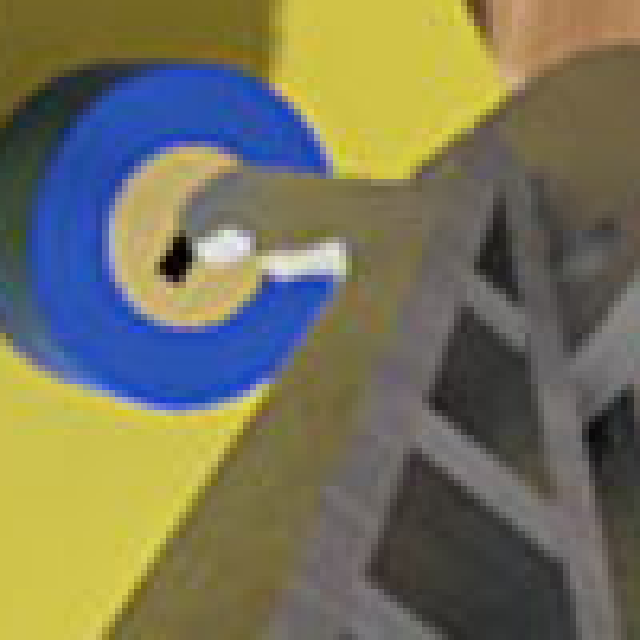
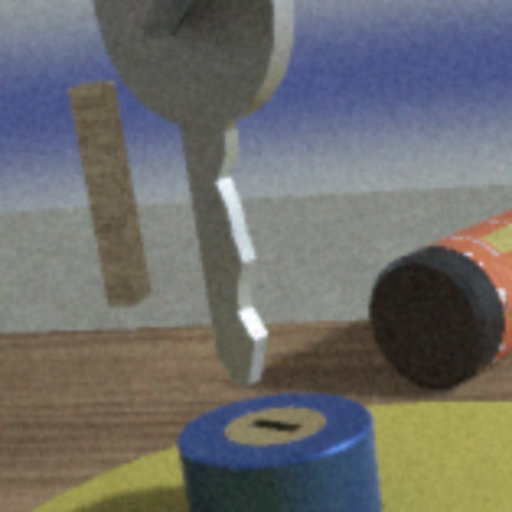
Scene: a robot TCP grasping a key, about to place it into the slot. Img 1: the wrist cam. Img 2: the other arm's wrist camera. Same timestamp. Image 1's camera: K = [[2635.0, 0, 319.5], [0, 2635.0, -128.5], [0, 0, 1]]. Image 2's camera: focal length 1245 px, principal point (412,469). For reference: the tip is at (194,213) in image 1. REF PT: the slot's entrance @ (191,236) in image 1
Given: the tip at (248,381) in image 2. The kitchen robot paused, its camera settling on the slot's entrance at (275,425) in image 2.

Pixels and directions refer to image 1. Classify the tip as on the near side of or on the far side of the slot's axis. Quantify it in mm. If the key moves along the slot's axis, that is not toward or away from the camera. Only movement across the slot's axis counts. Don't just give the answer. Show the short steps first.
Image 1: tip at (194,213), slot at (191,236)
Image 2: tip at (248,381), slot at (275,425)
Let g be the gap along the axis, d the offset away from image 1's camera, and s the offset downward in image 1
s ≈ -1.6 mm
In image 1 it looks 0.0 mm out along the axis: 0.42 g + 0.91 d + 0.01 s = 0.0
In image 2 it looks 5.8 mm out along the axis: 0.94 g + 0.34 d - 0.1 s = 5.8
Solving: g = 7.2 mm, d = -3.3 mm
Answer: Near side, 3.3 mm
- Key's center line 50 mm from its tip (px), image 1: (591,265)
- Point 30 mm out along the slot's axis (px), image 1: (395,270)
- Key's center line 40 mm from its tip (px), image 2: (194,37)
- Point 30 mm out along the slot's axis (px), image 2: (242,188)
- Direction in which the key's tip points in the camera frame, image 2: [0.09, 0.91, 0.40]
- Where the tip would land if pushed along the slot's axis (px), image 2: (256,436)
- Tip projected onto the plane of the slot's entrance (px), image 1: (151,207)
